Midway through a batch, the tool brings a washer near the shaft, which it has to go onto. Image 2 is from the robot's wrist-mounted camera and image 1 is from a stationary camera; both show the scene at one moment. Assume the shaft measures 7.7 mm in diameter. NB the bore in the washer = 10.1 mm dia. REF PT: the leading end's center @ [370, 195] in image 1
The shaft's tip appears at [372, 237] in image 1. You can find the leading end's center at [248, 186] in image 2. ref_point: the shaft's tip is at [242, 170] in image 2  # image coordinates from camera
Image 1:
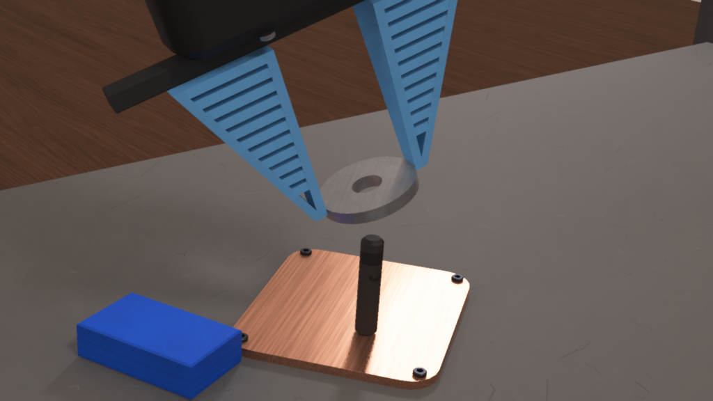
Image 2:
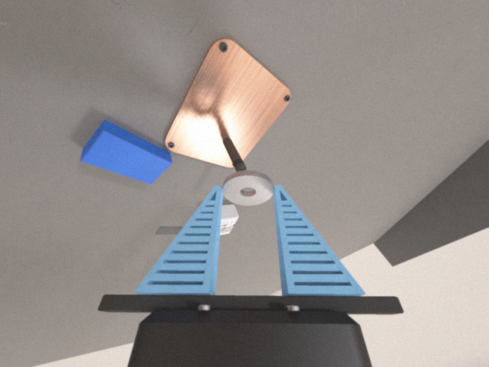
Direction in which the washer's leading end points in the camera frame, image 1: [0.28, 0.82, 0.50]
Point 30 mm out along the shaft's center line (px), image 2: [259, 205]
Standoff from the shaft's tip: 14.9 mm
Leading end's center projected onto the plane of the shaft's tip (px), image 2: [240, 170]
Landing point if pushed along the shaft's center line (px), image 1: [367, 237]
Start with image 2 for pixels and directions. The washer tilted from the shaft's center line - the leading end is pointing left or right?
Right
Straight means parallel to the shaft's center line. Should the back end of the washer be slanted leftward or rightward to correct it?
It should be slanted rightward.
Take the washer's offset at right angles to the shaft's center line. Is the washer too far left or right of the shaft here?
left
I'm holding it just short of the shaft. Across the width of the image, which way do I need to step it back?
To the right.
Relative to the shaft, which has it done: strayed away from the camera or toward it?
toward
